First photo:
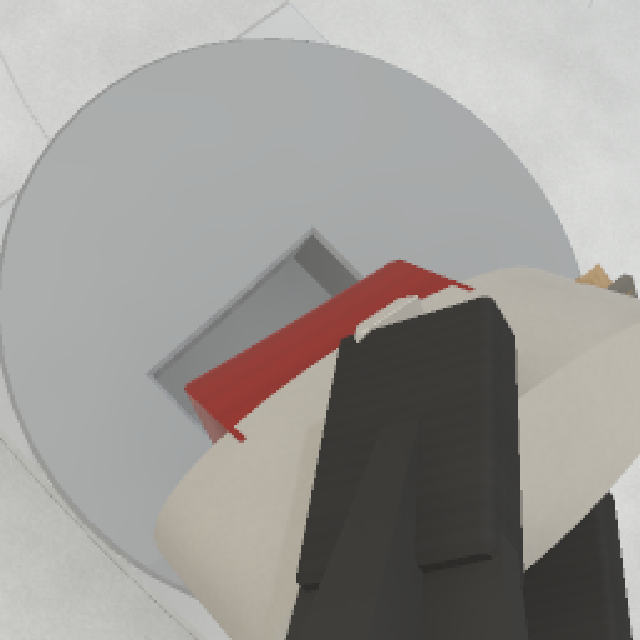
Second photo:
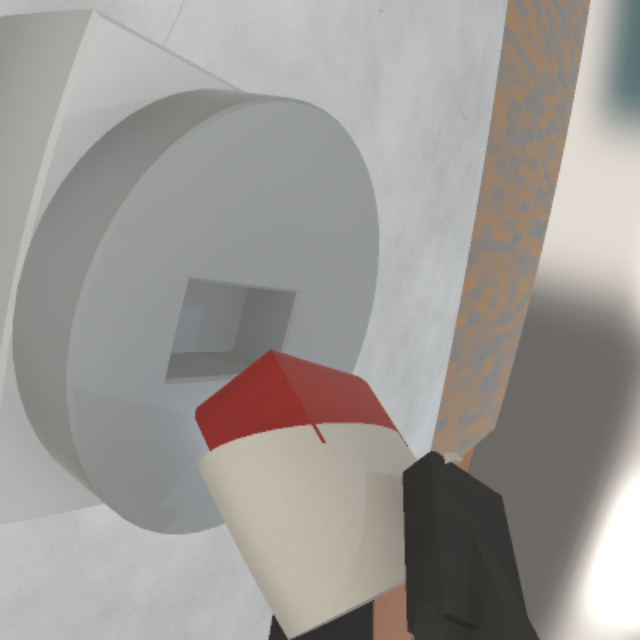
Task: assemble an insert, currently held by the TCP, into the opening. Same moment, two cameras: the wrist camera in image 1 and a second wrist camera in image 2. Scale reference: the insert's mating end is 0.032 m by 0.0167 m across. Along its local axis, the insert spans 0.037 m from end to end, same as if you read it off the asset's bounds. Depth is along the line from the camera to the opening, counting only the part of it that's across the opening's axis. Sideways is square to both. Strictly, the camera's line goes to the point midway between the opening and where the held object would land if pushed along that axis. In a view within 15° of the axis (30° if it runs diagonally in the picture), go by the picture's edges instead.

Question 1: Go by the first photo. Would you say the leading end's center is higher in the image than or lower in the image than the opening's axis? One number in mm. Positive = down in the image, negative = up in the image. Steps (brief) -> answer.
Leading end at (314, 372), opening at (279, 345)
Gap along the axis ≈ 15.3 mm
Pushed straight in, it lands at (288, 391)
Its miss has a component of 44.1 px down in the image
Scale that way ≈ 6.82 px/mm
Offset = 44.1 / 6.82 = 6.5 mm
=> 6.5
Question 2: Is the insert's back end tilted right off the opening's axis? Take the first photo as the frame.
Yes
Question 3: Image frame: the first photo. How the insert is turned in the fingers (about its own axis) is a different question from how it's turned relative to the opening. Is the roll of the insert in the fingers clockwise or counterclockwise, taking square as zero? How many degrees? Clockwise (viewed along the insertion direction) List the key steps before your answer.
Across its leading end, its midline runs from (213, 435) to (408, 311)
Square in the fingers, that would run from (224, 451) to (399, 295)
So it's rolled about 11° clockwise
=> Clockwise, 11°
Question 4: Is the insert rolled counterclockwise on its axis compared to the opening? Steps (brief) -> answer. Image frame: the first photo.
Across its leading end, its midline runs from (213, 435) to (408, 311)
Matched to the opening, that would run from (224, 451) to (399, 295)
So it's rolled about 11° clockwise
=> No
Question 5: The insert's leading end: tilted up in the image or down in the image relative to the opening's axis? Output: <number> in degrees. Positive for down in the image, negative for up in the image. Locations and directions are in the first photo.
-27
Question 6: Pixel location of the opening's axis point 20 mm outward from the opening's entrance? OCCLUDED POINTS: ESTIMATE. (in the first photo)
(313, 312)
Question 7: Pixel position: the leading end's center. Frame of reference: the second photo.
(285, 391)
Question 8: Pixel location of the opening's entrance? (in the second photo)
(239, 333)
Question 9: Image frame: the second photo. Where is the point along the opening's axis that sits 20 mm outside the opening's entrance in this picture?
(328, 369)
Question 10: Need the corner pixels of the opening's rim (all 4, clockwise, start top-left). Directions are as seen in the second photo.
(190, 281), (299, 293), (278, 372), (167, 380)
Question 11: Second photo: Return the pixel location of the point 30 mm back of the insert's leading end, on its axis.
(377, 547)
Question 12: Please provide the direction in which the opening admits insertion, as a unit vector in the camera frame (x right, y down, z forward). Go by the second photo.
[-0.87, -0.20, 0.45]
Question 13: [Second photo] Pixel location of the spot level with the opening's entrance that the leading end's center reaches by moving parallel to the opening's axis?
(219, 360)
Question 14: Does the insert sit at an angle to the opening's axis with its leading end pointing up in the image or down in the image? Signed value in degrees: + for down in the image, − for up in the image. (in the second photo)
-35
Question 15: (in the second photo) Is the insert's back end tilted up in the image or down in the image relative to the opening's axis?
Down
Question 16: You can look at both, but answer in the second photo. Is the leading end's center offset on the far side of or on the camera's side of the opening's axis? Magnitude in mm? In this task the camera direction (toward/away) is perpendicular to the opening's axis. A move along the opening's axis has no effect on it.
Camera's side, 2.3 mm
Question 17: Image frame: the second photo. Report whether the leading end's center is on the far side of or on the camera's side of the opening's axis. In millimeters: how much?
Camera's side, 2.3 mm
